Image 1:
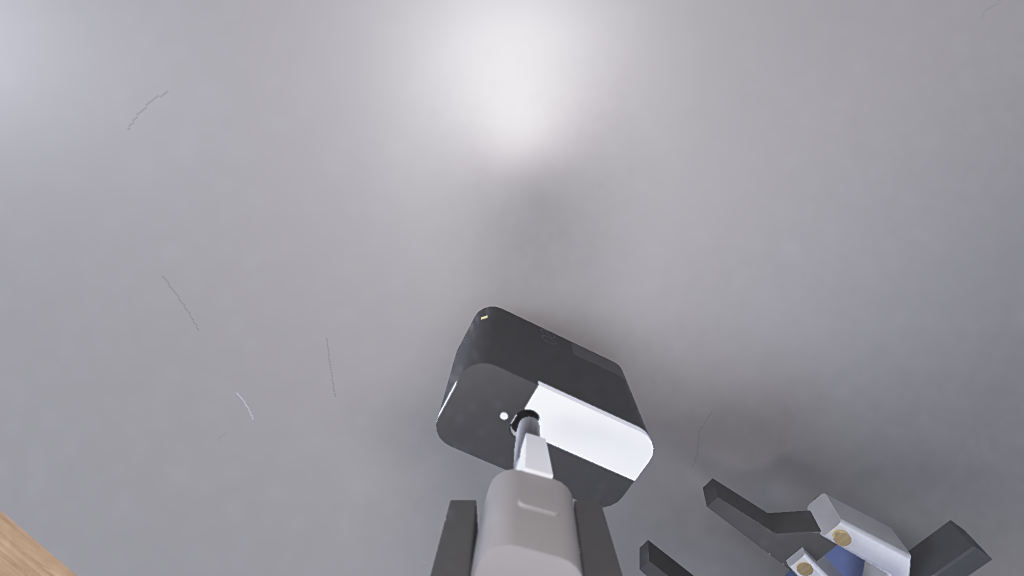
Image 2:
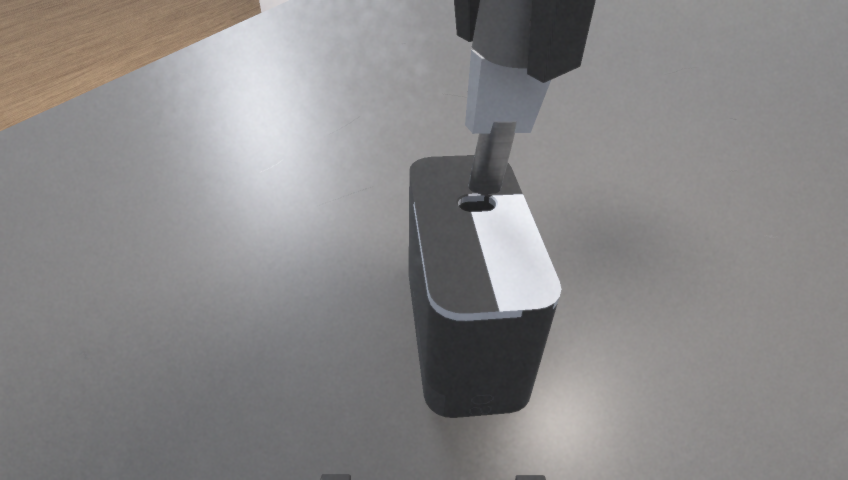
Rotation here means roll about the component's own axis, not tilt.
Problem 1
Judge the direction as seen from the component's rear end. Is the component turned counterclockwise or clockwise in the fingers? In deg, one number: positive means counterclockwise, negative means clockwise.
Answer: -16
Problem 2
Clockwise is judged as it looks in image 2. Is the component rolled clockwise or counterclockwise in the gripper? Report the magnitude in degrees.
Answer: clockwise, 16°
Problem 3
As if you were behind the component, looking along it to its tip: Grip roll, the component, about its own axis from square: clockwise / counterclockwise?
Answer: clockwise
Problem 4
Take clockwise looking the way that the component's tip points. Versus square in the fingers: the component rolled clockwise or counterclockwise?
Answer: clockwise
